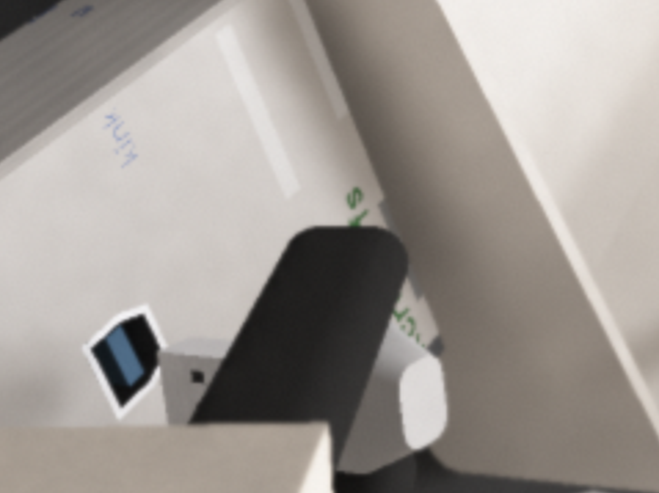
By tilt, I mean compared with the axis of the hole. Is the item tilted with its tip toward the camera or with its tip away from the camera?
It's tilted 2° with its tip away from the camera.

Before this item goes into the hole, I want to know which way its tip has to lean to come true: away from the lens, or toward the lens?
Toward the lens

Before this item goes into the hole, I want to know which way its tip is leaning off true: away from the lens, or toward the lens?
Away from the lens

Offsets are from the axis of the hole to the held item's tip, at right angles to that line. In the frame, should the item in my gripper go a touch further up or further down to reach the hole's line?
up

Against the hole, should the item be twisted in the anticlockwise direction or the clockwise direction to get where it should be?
anticlockwise

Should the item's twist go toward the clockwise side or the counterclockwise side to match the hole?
counterclockwise

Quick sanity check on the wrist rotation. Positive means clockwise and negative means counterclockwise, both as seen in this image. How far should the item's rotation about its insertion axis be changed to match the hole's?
-19°
